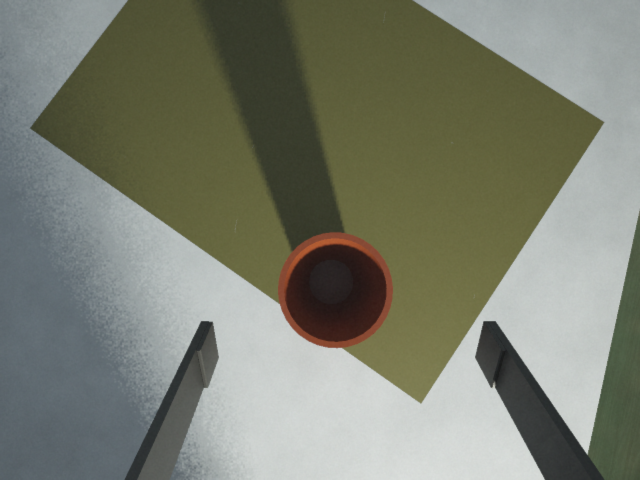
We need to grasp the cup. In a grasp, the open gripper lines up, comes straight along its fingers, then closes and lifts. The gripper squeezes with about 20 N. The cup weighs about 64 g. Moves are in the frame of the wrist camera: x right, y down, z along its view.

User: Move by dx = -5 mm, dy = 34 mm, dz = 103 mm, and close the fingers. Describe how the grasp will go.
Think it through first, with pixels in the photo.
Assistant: Open fingertips: (252, 347) and (406, 346)
Their height above the table: 62 mm
Way in: clear.
Between the pads: nothing. They close 7 mm to the side of it.
Answer: The fingers miss it, and close on air.

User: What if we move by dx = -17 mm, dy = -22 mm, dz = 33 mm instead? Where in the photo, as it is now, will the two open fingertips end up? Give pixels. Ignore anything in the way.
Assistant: (202, 278) and (416, 277)

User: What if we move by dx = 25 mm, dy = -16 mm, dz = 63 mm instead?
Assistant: (290, 283) and (474, 282)

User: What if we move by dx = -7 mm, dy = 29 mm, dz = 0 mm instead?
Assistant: (199, 408) and (461, 409)

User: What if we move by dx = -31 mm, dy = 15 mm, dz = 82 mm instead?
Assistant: (205, 326) and (373, 326)
